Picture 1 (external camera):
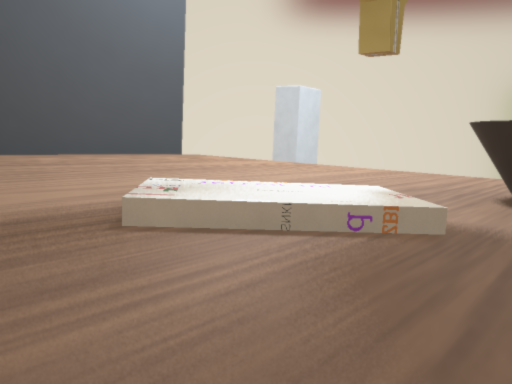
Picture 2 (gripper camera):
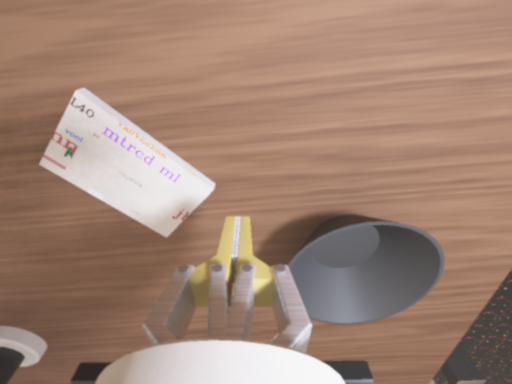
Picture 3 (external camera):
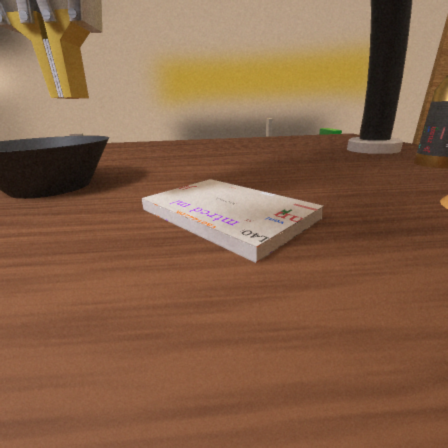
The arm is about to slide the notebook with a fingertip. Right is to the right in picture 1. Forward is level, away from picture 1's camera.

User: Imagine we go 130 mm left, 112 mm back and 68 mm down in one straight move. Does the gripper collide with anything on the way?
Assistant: No.
